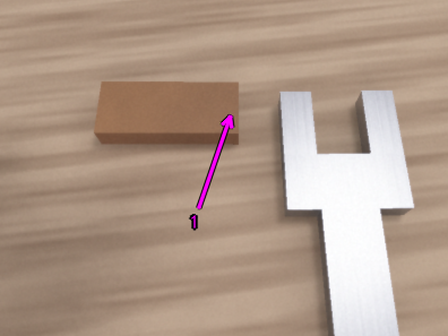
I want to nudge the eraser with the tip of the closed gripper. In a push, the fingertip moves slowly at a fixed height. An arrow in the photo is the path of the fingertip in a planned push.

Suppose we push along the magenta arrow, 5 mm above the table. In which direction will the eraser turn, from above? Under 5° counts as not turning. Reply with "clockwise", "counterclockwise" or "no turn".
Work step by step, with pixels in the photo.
The push goes from (199, 207) to (230, 116).
In the photo, it goes mostly up.
The center of mass is at (170, 113).
The push's line passes right of the center of mass.
Pushing up, right of the center of mass, turns it counterclockwise.
Answer: counterclockwise
